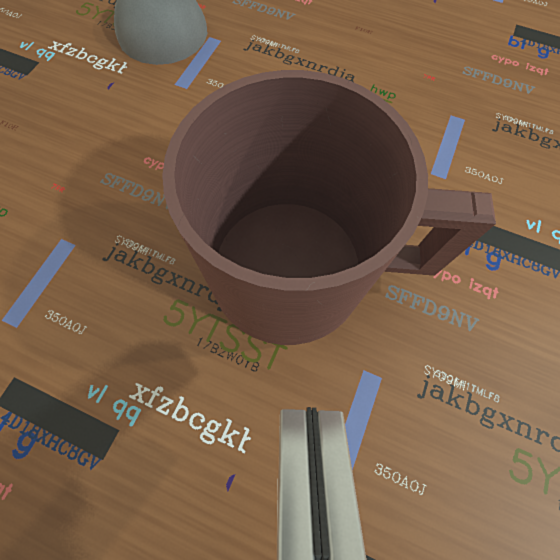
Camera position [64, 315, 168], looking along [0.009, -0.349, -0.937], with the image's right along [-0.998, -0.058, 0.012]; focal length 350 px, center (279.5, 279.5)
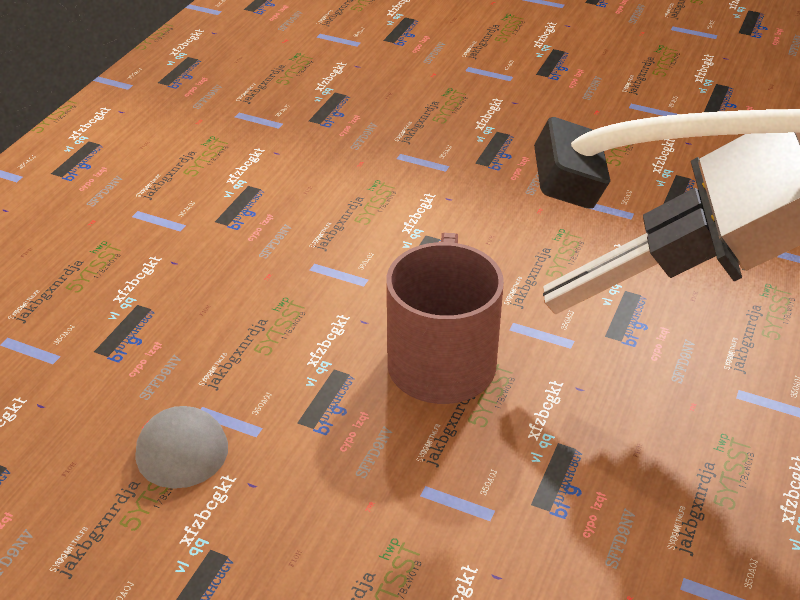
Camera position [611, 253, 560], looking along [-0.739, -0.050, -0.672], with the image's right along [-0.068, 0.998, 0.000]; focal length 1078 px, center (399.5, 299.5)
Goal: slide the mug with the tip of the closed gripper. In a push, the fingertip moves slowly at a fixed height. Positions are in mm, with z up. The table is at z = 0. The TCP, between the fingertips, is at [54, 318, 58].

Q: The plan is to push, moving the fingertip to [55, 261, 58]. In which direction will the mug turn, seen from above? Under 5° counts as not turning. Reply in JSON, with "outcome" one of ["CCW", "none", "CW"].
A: {"outcome": "none"}

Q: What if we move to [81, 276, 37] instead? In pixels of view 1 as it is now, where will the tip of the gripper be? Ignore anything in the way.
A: [236, 300]

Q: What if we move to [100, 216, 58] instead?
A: [198, 134]

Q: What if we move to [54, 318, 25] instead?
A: [301, 420]
